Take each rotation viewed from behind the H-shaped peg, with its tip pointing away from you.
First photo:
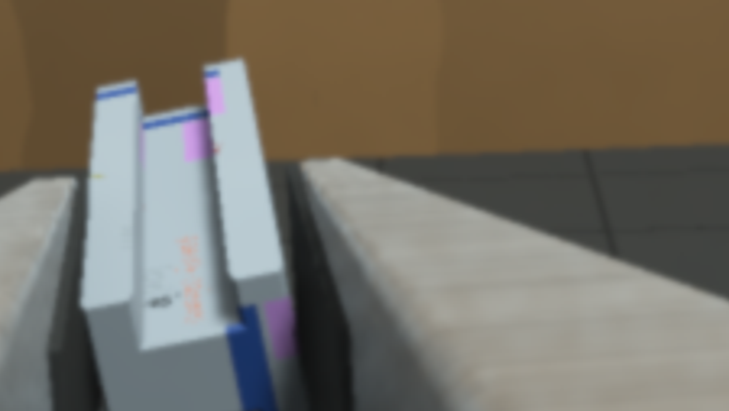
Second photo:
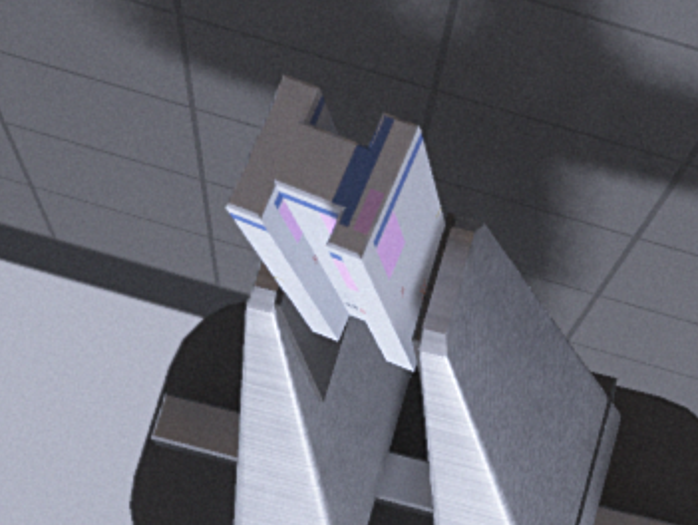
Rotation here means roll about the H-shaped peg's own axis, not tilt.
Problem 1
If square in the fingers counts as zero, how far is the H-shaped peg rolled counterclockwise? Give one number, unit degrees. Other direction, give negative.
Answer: 8
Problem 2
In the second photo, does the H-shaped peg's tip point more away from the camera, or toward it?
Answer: toward
